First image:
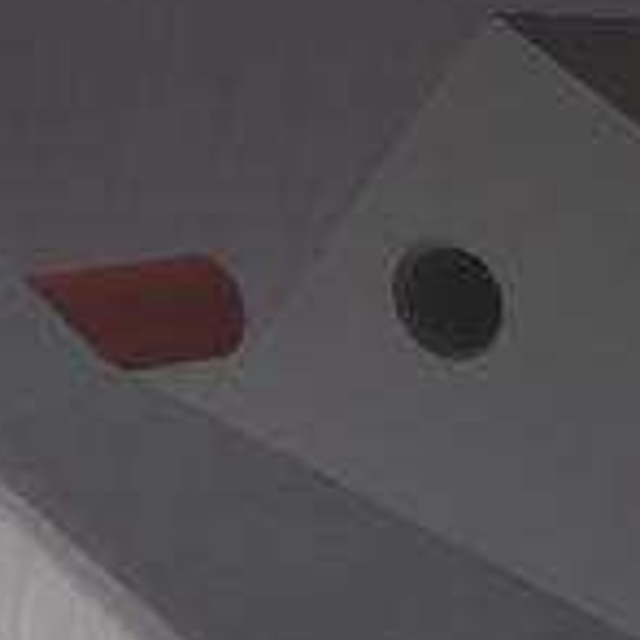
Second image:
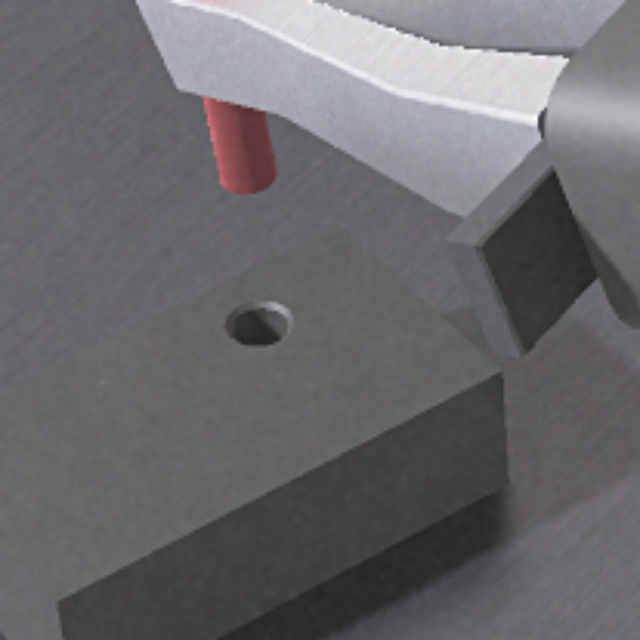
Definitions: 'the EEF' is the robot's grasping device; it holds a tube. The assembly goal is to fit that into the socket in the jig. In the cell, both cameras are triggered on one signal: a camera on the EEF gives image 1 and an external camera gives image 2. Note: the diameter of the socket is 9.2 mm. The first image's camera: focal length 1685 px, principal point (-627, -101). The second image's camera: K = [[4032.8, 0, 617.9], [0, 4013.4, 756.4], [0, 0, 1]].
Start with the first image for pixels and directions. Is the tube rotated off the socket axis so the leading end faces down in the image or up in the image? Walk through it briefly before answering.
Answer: Leading end at (203, 306)
10 mm back along its center line: (107, 319)
If it were straight, that would be at (109, 309)
The difference has a component of 9.5 px down in the image
At about 12.7 px/mm, that's 9.5 / 12.7 = 0.7 mm
Its tail end leans asin(0.7 / 10) = 4° that way, so its leading end points up in the image
=> up
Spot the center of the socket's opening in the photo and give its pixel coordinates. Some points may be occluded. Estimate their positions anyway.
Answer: (447, 298)
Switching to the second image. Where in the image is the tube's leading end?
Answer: (249, 174)
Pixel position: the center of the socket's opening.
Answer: (259, 323)
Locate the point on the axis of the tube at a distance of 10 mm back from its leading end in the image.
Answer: (239, 126)
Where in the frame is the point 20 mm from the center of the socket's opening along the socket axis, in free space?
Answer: (247, 226)
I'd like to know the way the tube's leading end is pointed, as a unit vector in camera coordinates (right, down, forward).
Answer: [0.08, 0.62, 0.78]
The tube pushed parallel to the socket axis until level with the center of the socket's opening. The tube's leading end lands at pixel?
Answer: (266, 323)
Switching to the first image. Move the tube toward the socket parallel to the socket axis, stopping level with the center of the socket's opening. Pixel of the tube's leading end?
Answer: (459, 296)
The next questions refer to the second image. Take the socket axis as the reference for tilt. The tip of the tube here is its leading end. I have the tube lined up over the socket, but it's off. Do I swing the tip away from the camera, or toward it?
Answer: Toward the camera.
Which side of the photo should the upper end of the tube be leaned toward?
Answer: The right.
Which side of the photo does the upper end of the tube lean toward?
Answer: The left.
